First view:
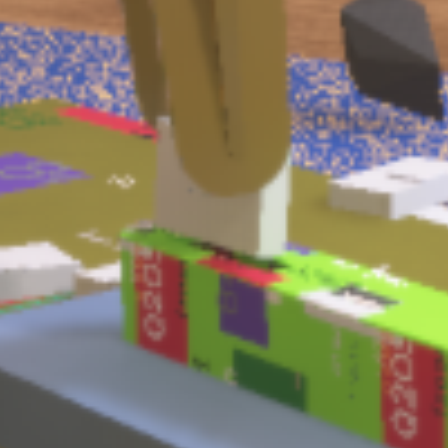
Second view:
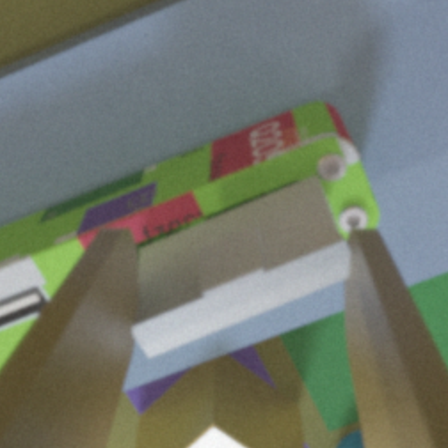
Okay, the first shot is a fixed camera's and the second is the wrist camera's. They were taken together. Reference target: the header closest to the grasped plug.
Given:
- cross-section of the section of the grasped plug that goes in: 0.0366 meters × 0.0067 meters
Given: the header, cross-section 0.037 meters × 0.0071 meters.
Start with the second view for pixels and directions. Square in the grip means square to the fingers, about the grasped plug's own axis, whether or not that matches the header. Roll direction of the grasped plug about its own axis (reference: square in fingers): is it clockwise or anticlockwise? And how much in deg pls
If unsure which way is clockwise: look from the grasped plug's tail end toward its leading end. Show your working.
Across its leading end, its midline runs from [148, 260] to [322, 187]
Square in the fingers, that would run from [137, 230] to [328, 219]
So it's rolled about 23° anticlockwise
Answer: anticlockwise, 23°

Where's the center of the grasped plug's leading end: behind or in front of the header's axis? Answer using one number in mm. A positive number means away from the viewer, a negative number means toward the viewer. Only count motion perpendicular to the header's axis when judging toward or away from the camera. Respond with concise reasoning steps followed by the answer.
The second view: leading end at [234, 224], header at [216, 229]
The first view: leading end at [217, 241], header at [228, 251]
Let g be the gap along the axis, d the offset away from the second view's camera, and s the offset to the right in the second view
s ≈ 3.4 mm
In the second view it looks -1.0 mm out along the axis: 0.46 g + 0.89 d - 0.02 s = -1.0
In the first view it looks 2.0 mm out along the axis: 0.96 g + 0.05 d + 0.26 s = 2.0
Solving: g = 1.3 mm, d = -1.7 mm
Answer: -1.7

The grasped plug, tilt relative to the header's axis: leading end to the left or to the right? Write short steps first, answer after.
Leading end at [234, 224]
20 mm back along its center line: [242, 290]
If it were straight, that would be at [235, 279]
The difference has a component of 7.4 px to the right
At about 6.04 px/mm, that's 7.4 / 6.04 = 1.2 mm
Its tail end leans asin(1.2 / 20) = 3° that way, so its leading end points to the left
Answer: left

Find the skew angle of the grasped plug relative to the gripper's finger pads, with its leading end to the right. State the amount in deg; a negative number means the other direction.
-6

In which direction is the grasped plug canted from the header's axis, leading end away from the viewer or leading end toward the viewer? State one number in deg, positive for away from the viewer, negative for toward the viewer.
-6
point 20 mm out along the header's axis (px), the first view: [225, 156]
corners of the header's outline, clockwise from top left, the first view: [163, 236], [191, 230], [296, 266], [268, 272]
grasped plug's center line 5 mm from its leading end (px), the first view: [218, 217]
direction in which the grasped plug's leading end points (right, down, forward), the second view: [-0.11, -0.47, 0.88]
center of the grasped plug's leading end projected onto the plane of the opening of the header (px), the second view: [234, 221]
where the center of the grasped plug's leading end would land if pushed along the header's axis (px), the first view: [217, 247]

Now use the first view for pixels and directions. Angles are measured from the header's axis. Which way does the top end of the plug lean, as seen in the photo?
Right

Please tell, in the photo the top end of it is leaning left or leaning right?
right
